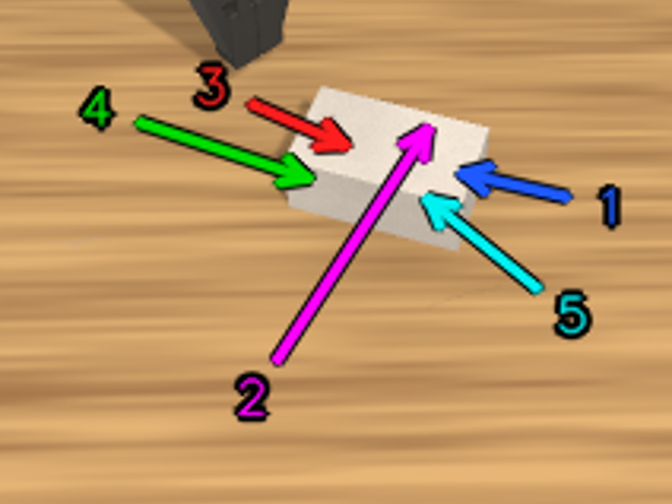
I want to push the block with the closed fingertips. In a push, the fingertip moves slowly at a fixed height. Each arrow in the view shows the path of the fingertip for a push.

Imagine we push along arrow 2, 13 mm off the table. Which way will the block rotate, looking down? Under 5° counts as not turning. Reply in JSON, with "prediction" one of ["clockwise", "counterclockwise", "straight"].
{"prediction": "counterclockwise"}
